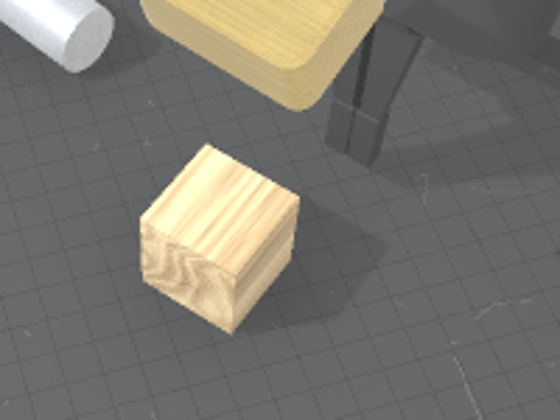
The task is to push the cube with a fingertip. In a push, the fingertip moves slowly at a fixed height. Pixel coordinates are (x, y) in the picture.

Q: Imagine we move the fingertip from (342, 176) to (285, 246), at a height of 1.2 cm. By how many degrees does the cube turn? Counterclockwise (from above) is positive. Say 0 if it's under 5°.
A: -10

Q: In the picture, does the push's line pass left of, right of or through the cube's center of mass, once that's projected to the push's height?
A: Right of it

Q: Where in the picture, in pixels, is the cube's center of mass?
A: (218, 240)
